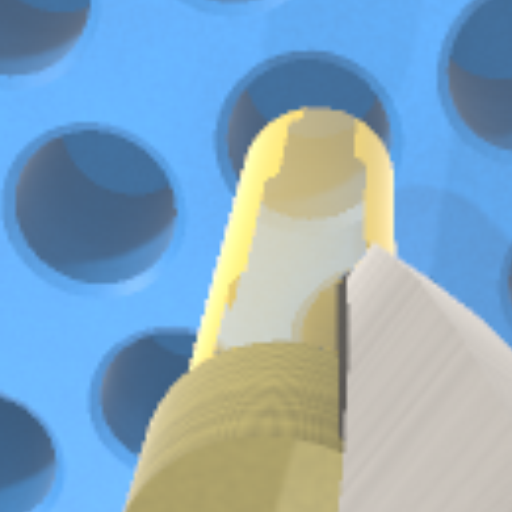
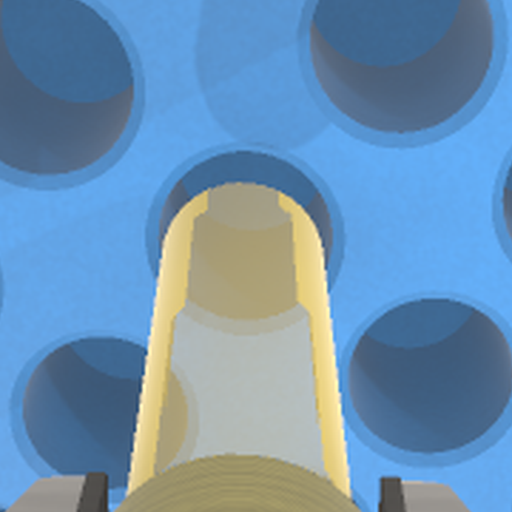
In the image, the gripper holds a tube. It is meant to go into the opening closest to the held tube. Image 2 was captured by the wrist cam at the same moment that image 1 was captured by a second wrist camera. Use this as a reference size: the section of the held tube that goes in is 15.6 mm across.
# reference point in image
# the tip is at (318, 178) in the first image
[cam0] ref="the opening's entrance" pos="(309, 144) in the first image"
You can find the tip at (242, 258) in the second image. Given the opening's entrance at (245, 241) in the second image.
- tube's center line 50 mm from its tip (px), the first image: (292, 388)
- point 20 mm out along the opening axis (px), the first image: (305, 204)
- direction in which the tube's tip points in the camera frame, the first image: [0.02, -0.46, 0.89]
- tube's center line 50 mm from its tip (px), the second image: (239, 496)
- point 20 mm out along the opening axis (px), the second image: (240, 307)
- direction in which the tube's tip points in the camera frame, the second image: [-0.03, -0.49, 0.87]
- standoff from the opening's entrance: 9.7 mm
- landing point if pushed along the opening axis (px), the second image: (245, 228)
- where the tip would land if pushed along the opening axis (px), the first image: (319, 151)
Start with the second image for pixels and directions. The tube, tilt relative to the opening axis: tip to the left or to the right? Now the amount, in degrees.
left, 1°
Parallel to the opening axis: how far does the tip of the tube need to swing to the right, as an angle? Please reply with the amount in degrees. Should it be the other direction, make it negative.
1
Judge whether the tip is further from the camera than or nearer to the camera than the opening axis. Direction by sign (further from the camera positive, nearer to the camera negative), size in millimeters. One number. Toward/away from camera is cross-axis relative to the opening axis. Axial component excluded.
-1.4
